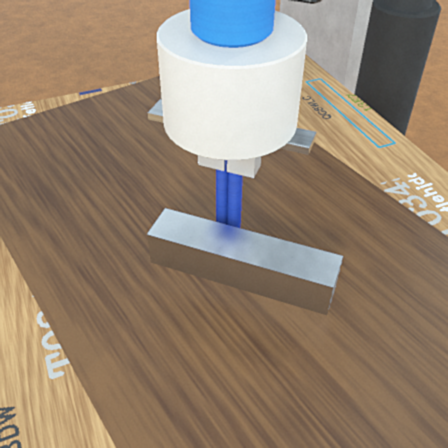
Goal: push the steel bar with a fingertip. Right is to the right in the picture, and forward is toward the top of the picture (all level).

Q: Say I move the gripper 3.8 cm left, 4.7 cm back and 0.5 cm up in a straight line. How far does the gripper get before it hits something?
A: About 1.5 cm
